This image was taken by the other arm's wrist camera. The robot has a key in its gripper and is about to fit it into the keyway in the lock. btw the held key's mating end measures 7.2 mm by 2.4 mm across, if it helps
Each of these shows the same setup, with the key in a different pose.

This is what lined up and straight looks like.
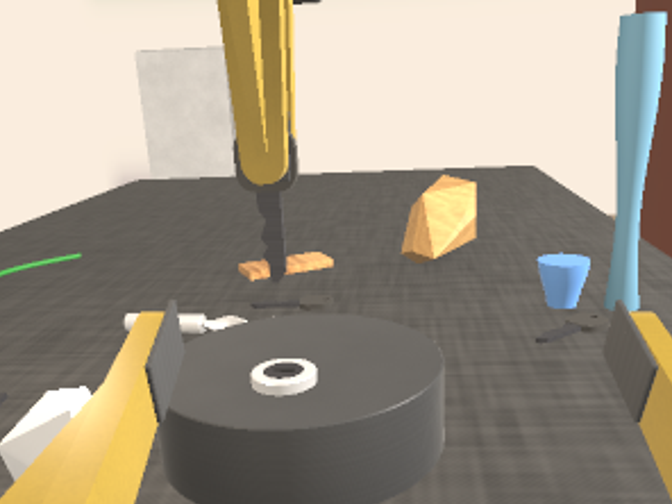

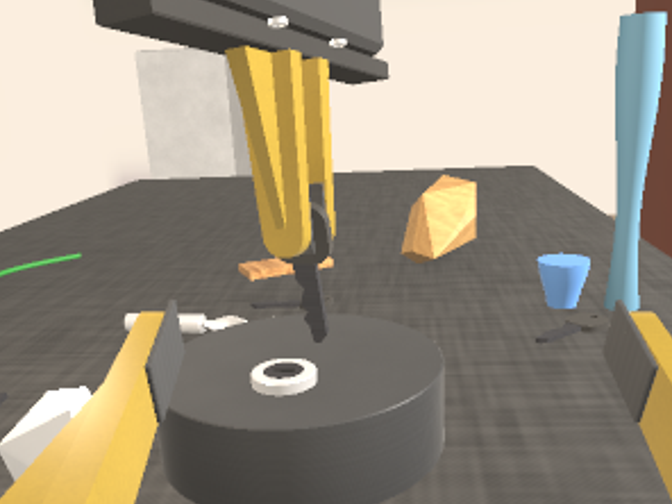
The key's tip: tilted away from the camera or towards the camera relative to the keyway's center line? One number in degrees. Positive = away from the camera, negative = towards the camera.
12
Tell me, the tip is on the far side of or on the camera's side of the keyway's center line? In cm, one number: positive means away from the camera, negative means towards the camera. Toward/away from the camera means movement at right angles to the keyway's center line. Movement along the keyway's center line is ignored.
-0.34
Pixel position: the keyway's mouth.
[283, 370]

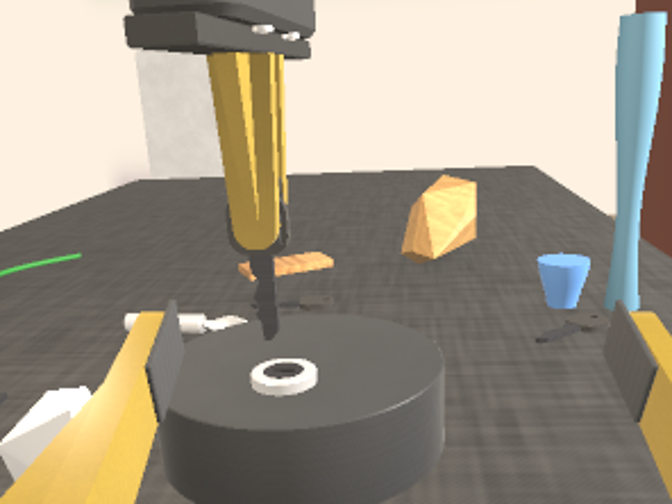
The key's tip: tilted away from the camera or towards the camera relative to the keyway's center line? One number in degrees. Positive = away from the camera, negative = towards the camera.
2
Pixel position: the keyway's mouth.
[283, 370]

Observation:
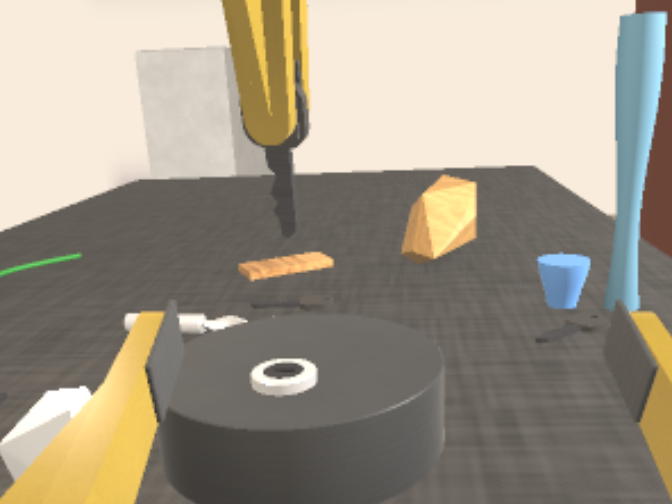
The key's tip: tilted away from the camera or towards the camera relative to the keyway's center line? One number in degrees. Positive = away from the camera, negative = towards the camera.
15
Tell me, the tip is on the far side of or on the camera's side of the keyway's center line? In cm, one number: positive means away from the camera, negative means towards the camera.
-0.34
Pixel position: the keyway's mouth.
[283, 370]

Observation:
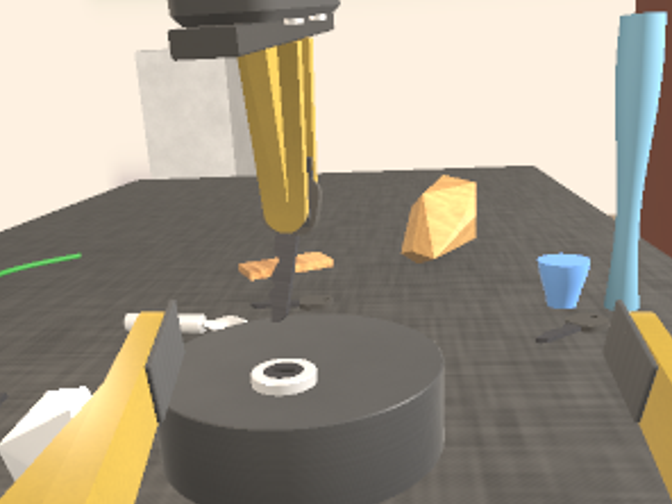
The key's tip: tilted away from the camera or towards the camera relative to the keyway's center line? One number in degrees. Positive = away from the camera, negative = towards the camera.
-13
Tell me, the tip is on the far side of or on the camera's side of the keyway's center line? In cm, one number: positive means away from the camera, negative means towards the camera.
0.04
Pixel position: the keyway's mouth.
[283, 370]

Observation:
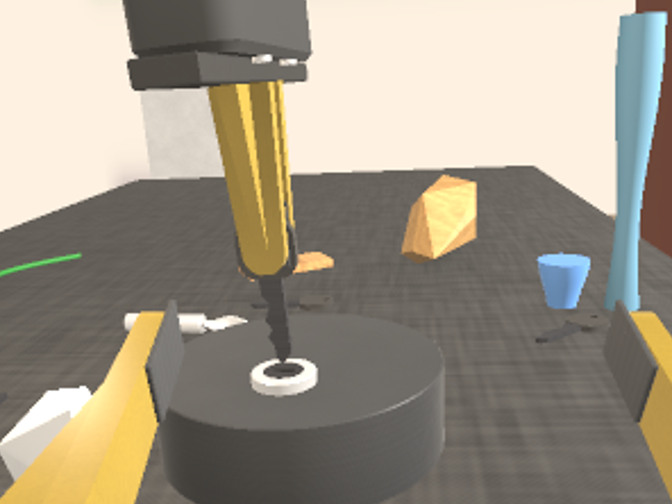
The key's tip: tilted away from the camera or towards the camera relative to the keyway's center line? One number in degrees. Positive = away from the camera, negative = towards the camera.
2
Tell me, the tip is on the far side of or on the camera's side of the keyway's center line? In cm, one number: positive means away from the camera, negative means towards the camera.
-0.01
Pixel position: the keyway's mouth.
[283, 370]

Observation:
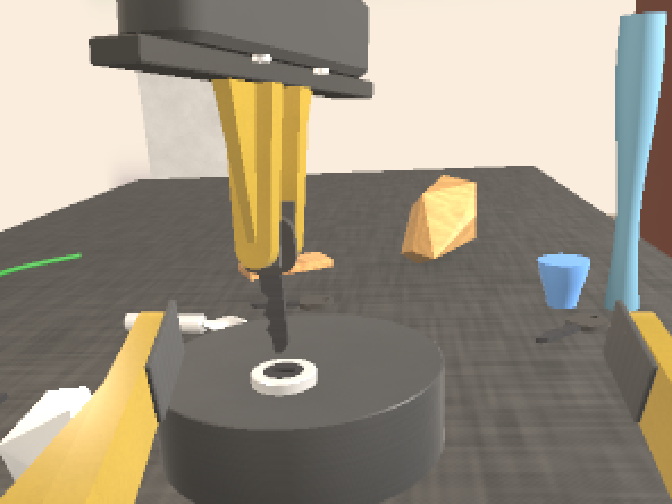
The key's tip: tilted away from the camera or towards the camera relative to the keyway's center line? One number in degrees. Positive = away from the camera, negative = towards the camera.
4
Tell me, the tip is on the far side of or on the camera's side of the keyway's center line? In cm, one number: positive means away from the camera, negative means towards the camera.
0.91
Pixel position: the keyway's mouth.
[283, 370]

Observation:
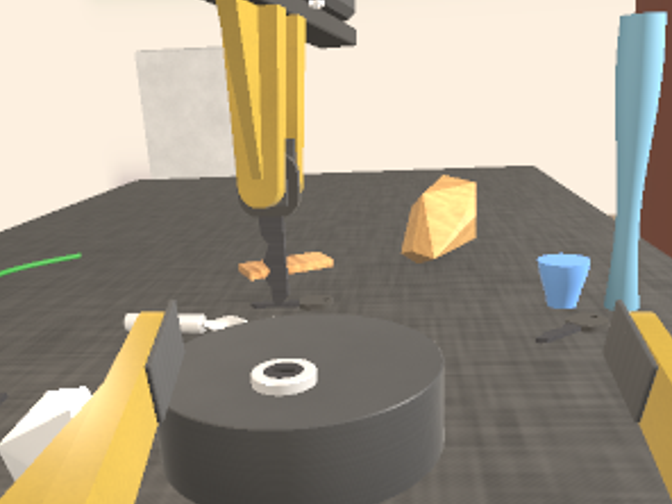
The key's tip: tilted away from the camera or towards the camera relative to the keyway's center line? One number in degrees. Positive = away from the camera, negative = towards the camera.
0
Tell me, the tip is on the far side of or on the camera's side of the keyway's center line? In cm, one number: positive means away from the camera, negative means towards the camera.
0.00
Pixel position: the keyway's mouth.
[283, 370]
